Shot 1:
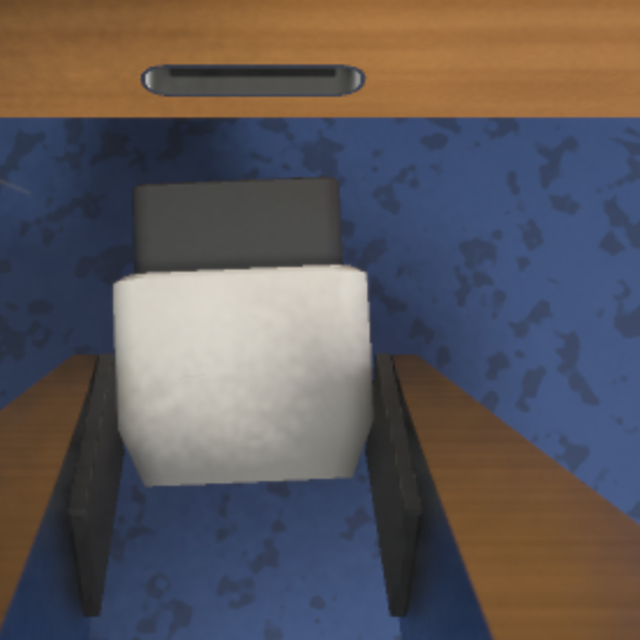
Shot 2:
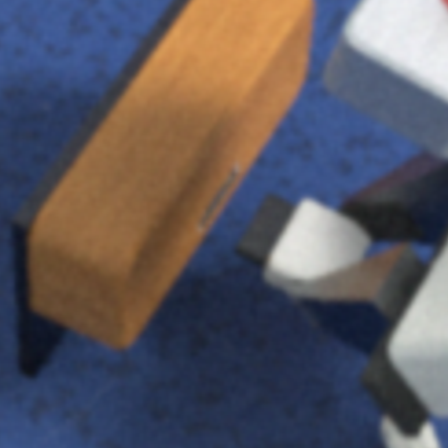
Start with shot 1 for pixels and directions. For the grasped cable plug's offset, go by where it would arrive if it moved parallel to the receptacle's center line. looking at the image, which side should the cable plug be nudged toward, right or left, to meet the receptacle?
right
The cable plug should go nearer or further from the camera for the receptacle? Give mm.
Nearer, 2 mm.
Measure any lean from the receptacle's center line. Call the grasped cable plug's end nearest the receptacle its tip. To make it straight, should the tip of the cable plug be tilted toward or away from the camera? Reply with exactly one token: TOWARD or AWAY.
AWAY
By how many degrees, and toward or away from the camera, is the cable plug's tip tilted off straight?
6 degrees, toward the camera.
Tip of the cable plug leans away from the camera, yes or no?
No
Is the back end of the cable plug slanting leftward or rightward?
It slants rightward.
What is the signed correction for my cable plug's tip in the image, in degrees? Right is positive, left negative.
3°
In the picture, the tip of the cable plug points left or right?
left
